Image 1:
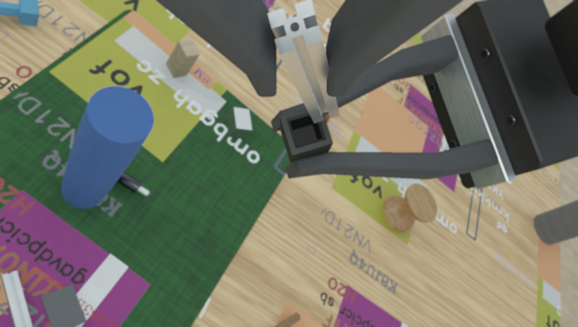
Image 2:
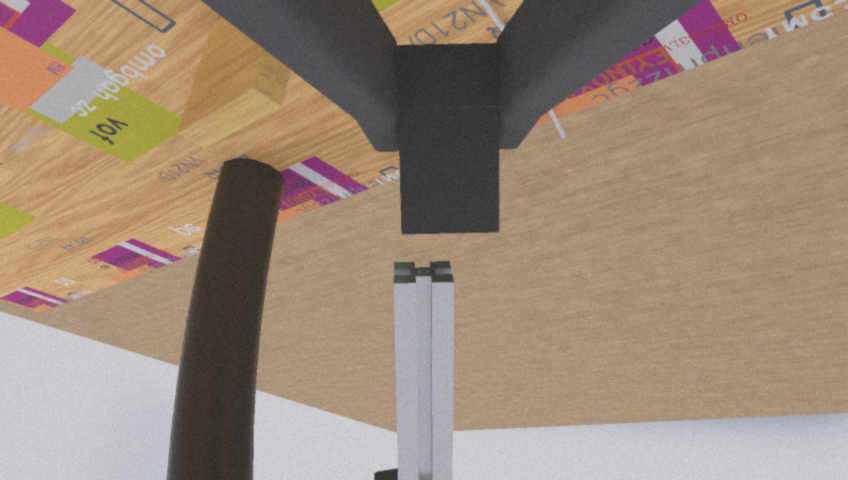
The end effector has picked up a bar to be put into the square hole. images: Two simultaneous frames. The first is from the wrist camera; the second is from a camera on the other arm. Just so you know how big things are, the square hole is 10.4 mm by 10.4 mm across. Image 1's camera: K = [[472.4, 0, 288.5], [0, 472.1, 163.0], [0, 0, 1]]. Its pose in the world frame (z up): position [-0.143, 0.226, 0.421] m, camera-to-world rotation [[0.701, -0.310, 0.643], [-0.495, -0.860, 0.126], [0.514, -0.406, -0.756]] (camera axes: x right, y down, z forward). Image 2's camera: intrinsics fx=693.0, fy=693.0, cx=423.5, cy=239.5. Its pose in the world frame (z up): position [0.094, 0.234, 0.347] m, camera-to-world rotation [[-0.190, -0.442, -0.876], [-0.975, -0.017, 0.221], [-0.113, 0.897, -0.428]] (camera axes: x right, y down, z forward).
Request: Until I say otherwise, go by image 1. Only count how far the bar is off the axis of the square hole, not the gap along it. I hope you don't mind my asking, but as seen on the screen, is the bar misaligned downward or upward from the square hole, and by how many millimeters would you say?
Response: Upward, 7.0 mm
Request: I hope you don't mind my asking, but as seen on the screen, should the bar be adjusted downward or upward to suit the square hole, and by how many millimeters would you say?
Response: Downward, 7.0 mm
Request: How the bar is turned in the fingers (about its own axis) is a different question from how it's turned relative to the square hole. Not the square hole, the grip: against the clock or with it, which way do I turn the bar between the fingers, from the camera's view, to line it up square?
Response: with
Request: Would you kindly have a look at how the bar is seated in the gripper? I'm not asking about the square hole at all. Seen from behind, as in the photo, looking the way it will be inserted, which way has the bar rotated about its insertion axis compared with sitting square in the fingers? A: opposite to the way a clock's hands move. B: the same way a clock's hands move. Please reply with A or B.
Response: A
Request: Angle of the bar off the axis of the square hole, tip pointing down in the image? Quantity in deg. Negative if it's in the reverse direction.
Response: -2
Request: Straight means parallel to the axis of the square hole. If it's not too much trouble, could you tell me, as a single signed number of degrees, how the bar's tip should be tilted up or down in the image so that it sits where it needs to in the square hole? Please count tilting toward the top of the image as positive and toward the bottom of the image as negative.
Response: -2°
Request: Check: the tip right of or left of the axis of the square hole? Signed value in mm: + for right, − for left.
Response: +6.3
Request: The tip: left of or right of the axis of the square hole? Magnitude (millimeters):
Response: Right, 6.3 mm
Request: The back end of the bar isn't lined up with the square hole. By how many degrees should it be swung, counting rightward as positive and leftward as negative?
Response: +9°
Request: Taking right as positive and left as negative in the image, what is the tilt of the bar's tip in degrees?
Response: 9°
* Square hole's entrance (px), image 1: (306, 129)
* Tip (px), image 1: (323, 107)
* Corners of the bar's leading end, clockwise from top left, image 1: (307, 98), (332, 90), (339, 115), (314, 123)
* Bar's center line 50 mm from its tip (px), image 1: (308, 65)
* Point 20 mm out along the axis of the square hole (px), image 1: (308, 116)
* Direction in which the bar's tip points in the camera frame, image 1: [0.15, 0.11, 0.98]
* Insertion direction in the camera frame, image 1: [0.00, 0.15, 0.99]
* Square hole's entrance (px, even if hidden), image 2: (448, 226)
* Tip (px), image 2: (422, 271)
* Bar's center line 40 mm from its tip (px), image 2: (424, 467)
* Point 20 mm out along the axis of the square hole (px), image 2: (450, 332)
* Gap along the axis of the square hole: 6.6 mm
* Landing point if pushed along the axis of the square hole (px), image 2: (422, 233)
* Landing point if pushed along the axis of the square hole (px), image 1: (322, 111)
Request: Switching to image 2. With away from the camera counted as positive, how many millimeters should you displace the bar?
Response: 8.1 mm
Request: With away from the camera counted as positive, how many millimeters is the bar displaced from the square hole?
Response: -8.1 mm
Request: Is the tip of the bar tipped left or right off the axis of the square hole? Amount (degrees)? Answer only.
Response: Right, 1°
